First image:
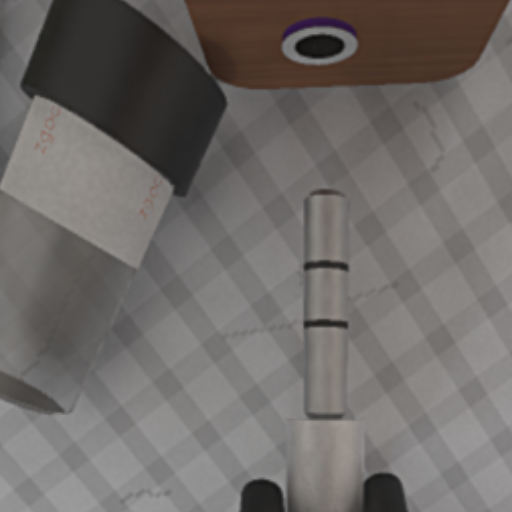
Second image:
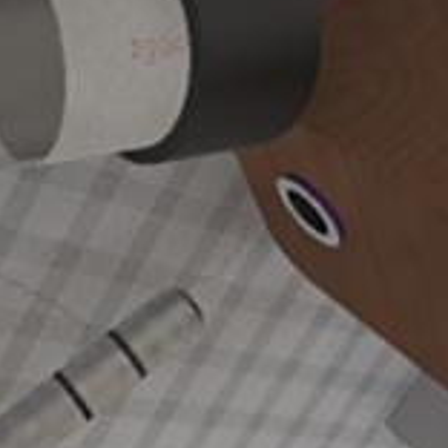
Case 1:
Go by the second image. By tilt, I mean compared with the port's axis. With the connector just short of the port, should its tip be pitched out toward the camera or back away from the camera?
Out toward the camera
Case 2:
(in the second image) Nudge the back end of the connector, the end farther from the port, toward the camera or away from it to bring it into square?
Away from it
